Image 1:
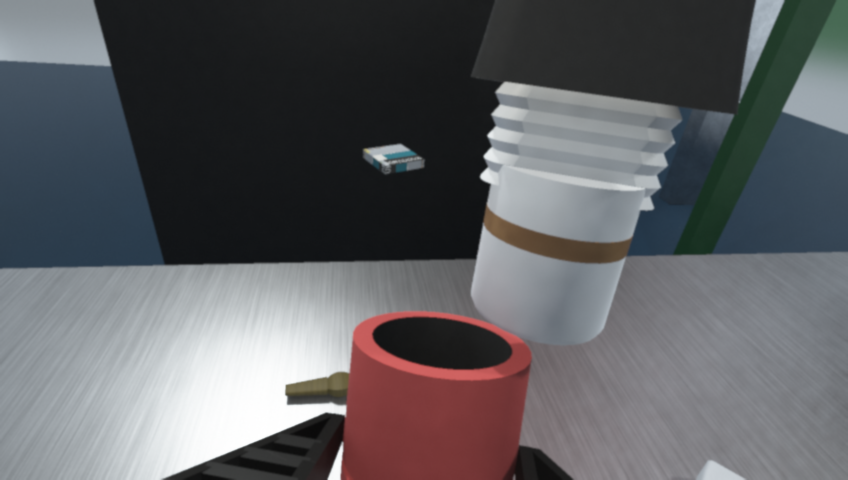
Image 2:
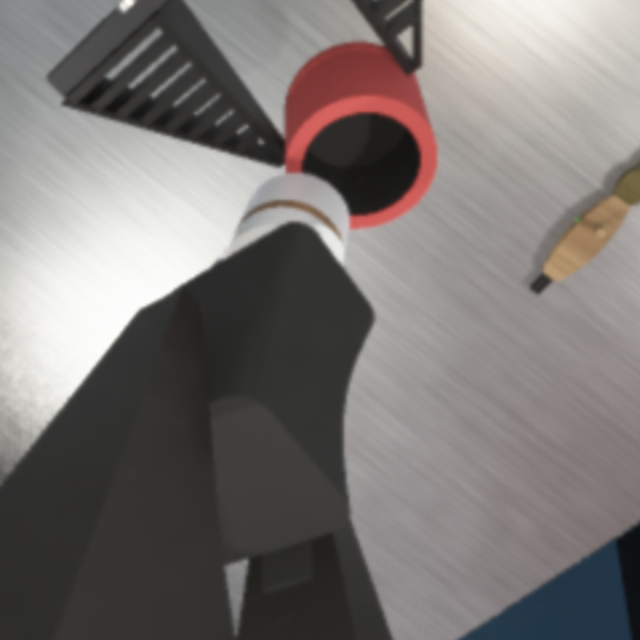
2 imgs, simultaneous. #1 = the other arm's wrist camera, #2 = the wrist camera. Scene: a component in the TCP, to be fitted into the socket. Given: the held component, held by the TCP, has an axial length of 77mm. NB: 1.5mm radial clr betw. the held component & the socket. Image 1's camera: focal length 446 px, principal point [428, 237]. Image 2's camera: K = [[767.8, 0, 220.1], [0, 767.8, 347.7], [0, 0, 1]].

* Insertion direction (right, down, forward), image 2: [0.05, -0.70, 0.72]
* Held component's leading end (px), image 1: [534, 309]

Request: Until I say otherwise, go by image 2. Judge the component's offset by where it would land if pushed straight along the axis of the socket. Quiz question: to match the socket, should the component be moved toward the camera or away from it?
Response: Toward it

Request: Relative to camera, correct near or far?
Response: Near
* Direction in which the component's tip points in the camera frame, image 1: [-0.13, 0.93, 0.34]
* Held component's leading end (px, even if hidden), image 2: [297, 220]
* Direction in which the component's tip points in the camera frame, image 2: [0.23, -0.59, 0.78]
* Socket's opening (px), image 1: [442, 339]

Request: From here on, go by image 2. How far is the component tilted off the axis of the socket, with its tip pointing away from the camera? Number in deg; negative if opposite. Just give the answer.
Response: 9
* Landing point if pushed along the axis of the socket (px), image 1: [527, 357]
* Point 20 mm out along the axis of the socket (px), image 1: [455, 225]
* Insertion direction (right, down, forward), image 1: [-0.11, 0.98, 0.13]
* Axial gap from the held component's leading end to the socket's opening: 8.3 mm

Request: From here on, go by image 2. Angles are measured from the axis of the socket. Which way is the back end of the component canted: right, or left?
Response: It's canted left.

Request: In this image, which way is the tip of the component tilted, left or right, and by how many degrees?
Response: Right, 9 degrees
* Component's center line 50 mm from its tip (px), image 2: [249, 367]
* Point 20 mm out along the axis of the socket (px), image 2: [369, 223]
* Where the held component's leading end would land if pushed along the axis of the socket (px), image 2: [296, 197]
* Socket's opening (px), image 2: [360, 167]
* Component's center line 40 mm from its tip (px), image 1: [599, 44]

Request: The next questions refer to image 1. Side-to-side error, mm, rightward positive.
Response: 14.6 mm

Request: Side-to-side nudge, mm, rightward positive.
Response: -14.6 mm
